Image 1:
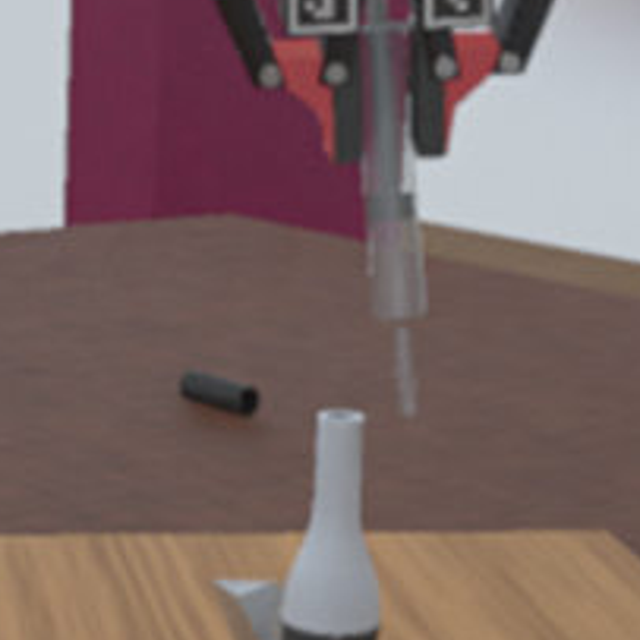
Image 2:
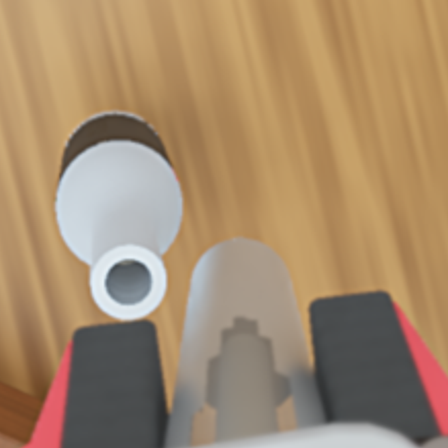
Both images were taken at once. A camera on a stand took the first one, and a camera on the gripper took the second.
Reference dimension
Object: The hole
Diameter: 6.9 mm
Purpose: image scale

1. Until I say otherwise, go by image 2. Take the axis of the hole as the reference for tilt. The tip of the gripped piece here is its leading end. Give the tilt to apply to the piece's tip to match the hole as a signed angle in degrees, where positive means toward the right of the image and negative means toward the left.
-6°
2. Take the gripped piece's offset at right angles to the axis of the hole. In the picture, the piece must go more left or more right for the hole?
More left
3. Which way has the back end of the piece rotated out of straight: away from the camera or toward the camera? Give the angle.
Toward the camera, 6°
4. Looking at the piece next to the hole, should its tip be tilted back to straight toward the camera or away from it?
Its tip should be tilted back toward the camera.
